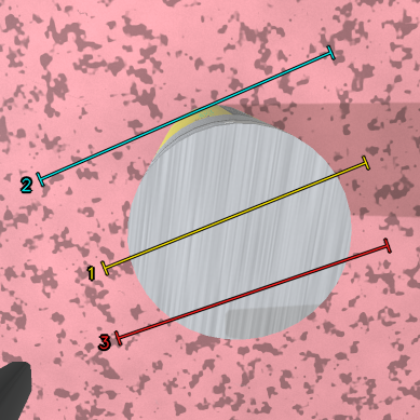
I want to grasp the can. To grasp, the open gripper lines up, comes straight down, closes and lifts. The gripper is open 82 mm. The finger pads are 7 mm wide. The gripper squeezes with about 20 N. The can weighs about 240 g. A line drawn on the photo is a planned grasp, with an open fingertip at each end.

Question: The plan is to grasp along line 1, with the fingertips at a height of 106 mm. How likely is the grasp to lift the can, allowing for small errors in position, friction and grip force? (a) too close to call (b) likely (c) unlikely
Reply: b
